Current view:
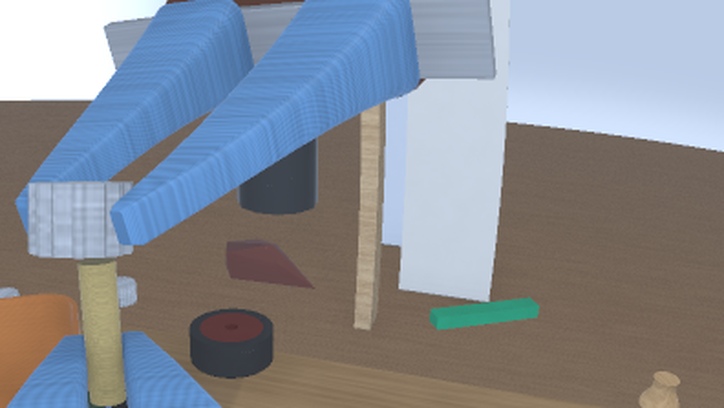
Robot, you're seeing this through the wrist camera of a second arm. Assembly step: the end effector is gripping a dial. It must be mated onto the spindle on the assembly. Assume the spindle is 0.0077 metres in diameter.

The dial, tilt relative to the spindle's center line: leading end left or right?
Left
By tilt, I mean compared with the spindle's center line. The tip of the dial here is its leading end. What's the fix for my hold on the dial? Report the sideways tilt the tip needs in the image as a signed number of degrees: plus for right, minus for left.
5°
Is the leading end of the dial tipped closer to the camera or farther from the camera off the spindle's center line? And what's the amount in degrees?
Closer, 4°
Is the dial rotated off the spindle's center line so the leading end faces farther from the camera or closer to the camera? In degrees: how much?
Closer, 4°
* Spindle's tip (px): [96, 261]
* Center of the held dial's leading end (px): [80, 252]
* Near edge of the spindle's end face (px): [96, 265]
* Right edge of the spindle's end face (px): [115, 259]
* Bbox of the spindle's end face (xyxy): [77, 257, 115, 265]
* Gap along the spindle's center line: 3 mm
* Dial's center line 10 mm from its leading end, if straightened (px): [76, 201]
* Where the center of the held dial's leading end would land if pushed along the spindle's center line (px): [81, 264]
